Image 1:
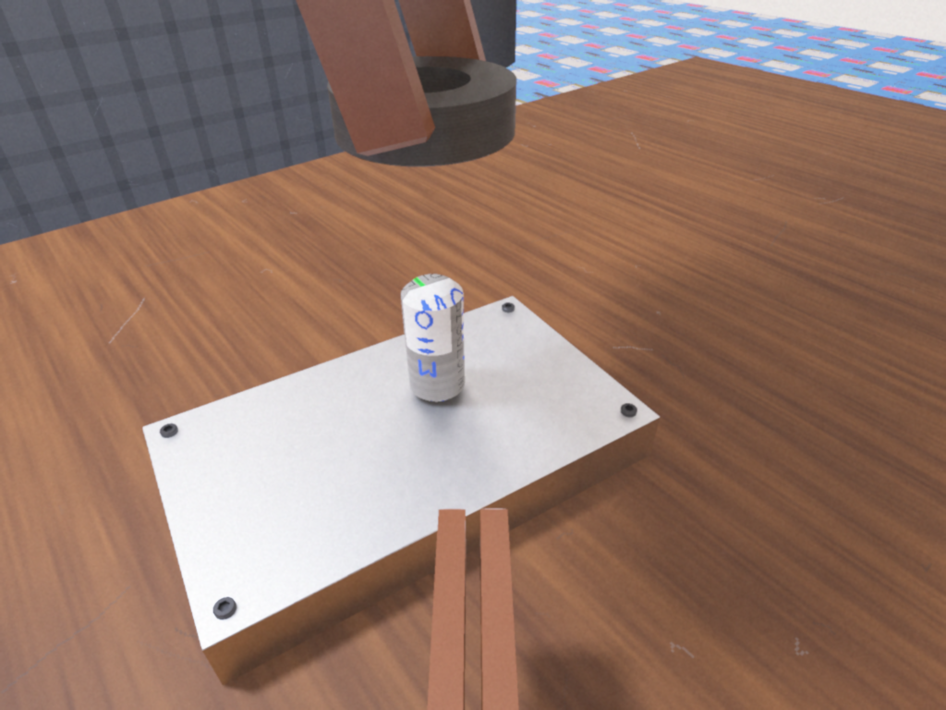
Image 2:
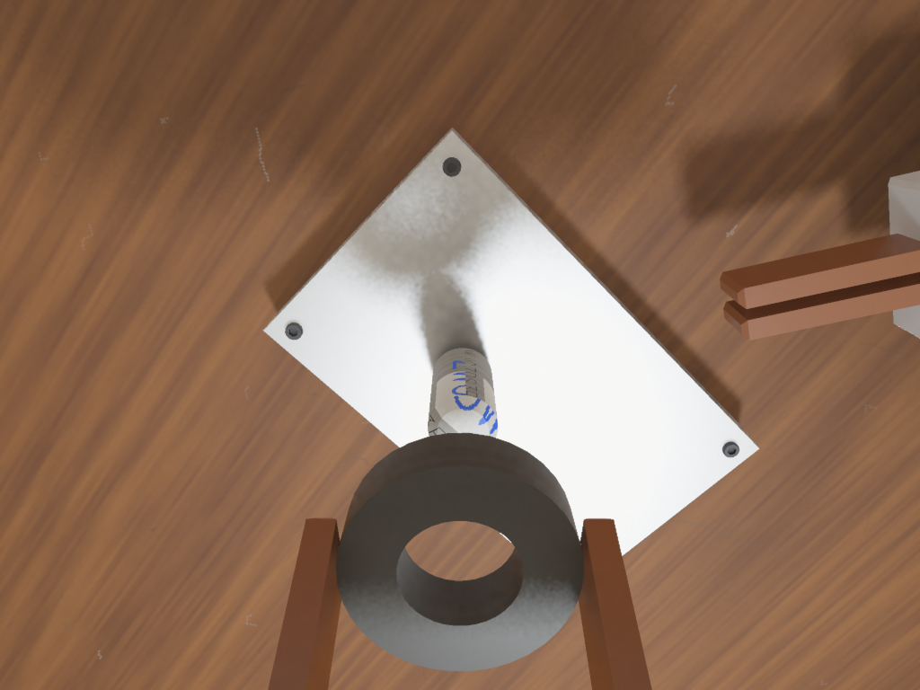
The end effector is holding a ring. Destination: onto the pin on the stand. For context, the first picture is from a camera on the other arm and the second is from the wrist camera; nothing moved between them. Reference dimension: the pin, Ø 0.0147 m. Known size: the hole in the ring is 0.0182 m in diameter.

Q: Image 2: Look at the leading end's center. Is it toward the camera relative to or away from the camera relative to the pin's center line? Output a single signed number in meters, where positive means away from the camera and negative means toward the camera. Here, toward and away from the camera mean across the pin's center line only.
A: -0.001
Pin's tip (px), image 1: (431, 285)
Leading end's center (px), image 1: (425, 133)
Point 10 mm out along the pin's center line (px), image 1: (429, 247)
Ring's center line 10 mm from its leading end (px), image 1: (422, 79)
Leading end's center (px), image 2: (459, 533)
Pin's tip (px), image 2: (462, 432)
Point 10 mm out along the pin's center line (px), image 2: (463, 456)
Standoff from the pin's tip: 0.035 m
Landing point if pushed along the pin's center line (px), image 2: (459, 429)
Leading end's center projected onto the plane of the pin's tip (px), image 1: (434, 284)
